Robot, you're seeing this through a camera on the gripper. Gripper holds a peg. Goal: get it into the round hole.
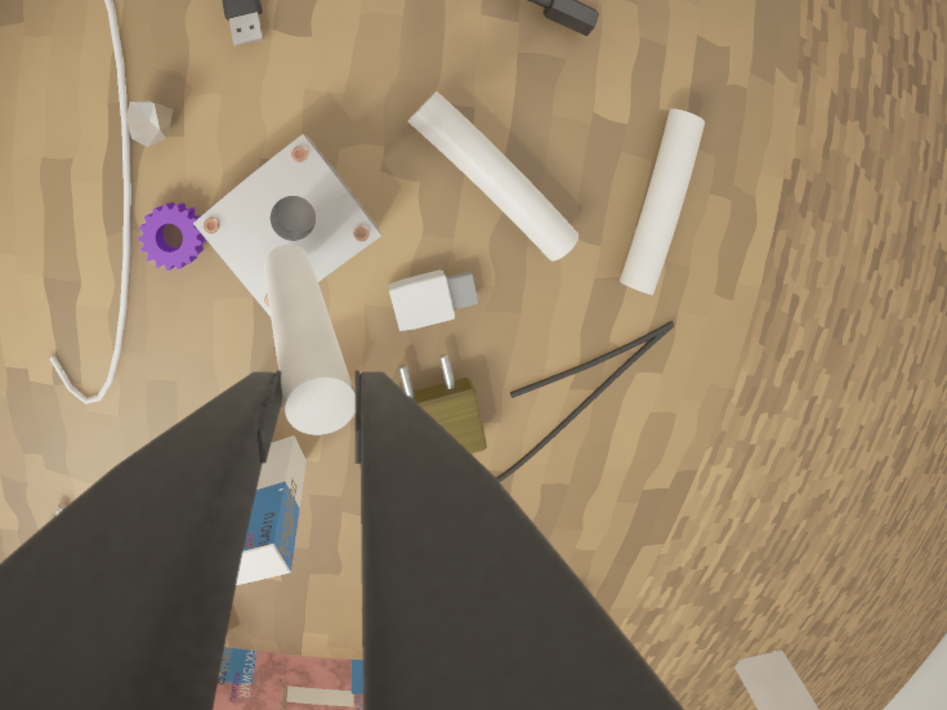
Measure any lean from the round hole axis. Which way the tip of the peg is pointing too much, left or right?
It points too much to the left.

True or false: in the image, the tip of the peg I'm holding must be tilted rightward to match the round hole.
True

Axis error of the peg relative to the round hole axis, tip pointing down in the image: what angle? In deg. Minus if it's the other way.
-11

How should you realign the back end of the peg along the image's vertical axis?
Tilt it up

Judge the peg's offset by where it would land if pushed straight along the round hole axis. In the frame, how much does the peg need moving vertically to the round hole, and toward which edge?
15.8 mm, toward the top edge

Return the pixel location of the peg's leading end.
(287, 266)

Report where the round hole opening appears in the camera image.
(292, 218)

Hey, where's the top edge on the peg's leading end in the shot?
(287, 244)

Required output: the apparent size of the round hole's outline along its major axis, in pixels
46 px

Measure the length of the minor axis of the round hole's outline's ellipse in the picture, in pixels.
45 px

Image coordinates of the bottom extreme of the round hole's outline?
(293, 240)

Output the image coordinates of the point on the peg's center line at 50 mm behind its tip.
(303, 334)

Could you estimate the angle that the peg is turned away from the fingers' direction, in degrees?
16 degrees

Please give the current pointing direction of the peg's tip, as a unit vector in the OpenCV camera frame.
[-0.20, -0.57, 0.80]

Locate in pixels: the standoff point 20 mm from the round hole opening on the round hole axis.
(286, 225)

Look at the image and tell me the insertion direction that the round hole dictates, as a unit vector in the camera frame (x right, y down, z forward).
[0.00, -0.40, 0.91]

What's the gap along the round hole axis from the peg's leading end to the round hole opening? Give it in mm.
Can't tell exactly when looking along the axis: roughly 8 to 31 mm. A side view would help.

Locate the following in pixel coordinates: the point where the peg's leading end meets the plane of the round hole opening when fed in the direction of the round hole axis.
(292, 258)

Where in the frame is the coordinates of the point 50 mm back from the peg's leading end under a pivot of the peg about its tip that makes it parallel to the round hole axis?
(266, 304)
